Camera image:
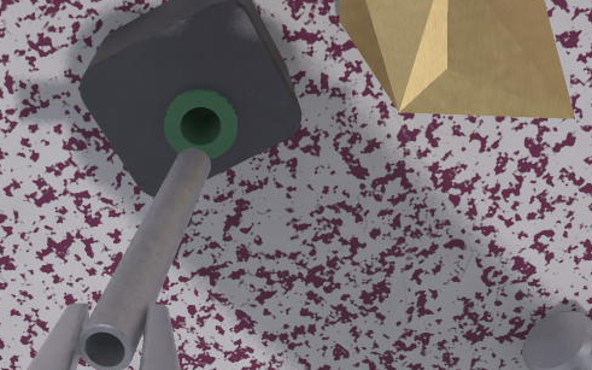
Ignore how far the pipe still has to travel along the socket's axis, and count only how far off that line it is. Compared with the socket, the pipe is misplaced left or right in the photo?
Left
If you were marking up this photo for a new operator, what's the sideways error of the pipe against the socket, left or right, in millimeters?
Left, 1.3 mm
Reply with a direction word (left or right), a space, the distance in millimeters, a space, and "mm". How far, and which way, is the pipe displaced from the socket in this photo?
left 1.3 mm
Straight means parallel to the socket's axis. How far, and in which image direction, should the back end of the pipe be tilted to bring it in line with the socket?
9° to the right
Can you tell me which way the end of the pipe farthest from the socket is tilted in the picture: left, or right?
Left
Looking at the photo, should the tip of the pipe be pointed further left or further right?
It should be pointed further left.
